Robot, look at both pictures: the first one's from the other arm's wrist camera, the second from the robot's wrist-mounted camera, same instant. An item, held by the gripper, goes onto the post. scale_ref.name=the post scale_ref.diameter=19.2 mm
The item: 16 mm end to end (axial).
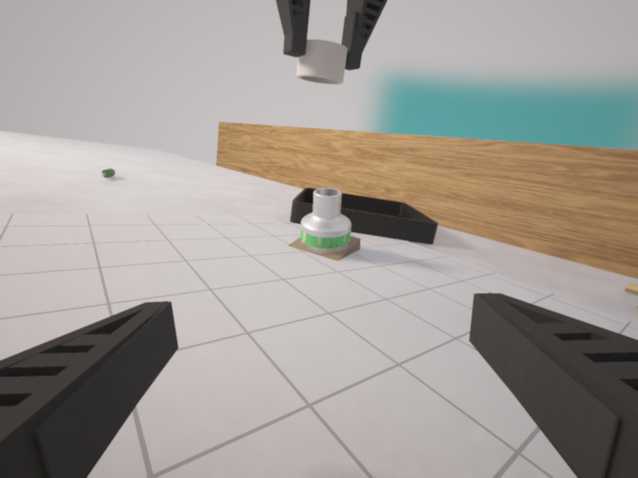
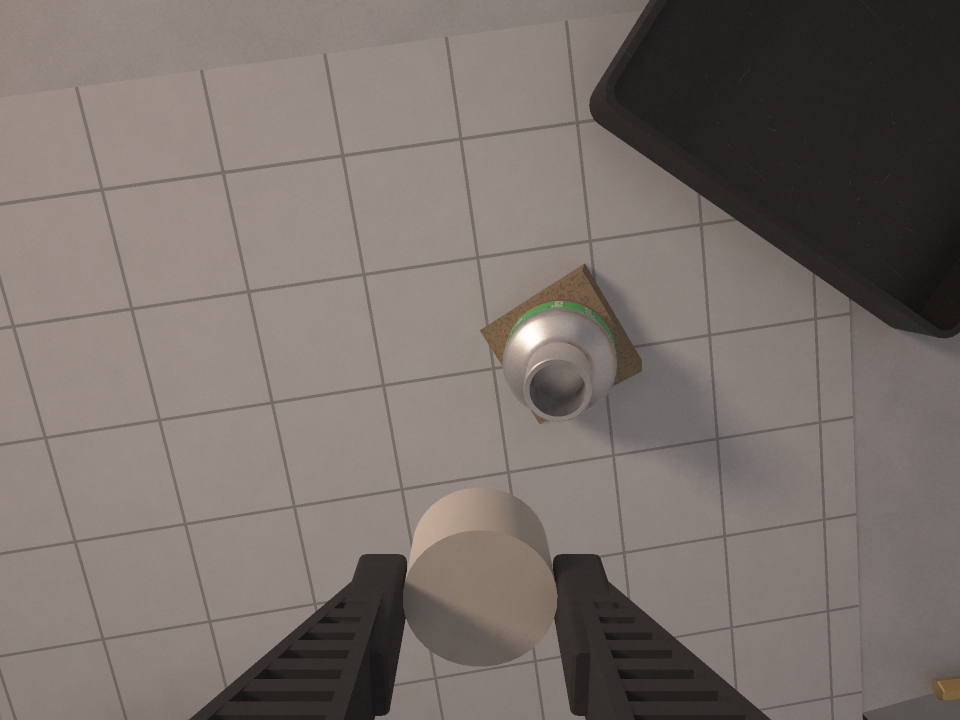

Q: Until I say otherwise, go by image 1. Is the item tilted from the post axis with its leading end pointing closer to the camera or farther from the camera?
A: closer
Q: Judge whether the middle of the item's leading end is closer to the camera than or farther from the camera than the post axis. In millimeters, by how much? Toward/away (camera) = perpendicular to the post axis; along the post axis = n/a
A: closer, 12.6 mm
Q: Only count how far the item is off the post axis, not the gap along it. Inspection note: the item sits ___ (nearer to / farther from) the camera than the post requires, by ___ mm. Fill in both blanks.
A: Nearer to, 12.6 mm
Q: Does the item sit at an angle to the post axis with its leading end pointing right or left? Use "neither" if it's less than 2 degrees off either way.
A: left
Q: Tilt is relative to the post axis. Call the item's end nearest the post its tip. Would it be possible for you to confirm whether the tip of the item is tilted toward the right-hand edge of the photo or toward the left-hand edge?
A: It is tilted toward the left-hand edge.
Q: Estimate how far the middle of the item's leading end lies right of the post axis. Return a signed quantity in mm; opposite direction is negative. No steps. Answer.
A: -7.6
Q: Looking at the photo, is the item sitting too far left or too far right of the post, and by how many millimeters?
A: Too far left, 7.6 mm
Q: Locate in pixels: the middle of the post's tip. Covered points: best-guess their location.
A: x=327, y=192
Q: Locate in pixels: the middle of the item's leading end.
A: x=319, y=80
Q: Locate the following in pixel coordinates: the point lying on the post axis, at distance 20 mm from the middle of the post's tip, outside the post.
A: x=329, y=162
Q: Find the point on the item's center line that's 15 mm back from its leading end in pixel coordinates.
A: x=323, y=49
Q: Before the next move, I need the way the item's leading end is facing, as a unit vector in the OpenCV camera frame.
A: [-0.12, 0.94, 0.33]
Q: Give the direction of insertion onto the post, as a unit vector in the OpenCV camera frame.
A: [-0.03, 0.89, 0.45]
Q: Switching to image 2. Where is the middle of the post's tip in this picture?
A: x=557, y=390
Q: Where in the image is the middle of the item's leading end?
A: x=480, y=549
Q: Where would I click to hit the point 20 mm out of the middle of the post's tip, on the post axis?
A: x=555, y=418
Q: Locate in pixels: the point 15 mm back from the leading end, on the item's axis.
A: x=480, y=595
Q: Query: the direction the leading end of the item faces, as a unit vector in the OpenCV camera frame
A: [0.00, -0.24, 0.97]
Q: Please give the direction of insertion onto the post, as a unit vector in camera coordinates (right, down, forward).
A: [0.13, -0.31, 0.94]
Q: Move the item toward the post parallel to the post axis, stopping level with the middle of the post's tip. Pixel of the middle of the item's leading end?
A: x=511, y=412
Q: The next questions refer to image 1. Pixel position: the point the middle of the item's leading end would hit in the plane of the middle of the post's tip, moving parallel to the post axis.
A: x=316, y=197
